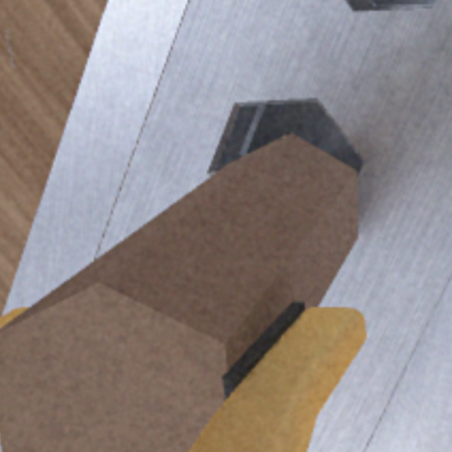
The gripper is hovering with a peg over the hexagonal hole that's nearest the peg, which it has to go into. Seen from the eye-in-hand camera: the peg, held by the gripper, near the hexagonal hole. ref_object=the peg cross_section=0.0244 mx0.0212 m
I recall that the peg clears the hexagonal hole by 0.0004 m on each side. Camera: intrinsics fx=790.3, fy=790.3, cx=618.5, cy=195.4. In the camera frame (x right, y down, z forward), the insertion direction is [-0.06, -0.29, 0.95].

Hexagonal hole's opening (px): [288, 168]
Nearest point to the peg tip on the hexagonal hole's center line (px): [286, 169]
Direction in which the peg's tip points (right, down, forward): [-0.11, -0.29, 0.95]
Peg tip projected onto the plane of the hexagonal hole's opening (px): [295, 200]

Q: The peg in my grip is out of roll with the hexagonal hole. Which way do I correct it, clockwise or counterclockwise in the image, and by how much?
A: Clockwise, by 23°.

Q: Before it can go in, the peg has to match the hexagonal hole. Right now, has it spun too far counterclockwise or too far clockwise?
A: counterclockwise
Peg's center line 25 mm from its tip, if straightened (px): [234, 255]

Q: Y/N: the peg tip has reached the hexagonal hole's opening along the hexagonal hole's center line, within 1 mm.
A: Yes
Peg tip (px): [294, 202]

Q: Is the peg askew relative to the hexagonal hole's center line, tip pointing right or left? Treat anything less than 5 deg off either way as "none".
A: none

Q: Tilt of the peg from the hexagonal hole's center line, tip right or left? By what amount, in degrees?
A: 3 deg left

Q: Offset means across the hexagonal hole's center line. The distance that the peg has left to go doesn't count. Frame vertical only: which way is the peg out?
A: Toward the bottom
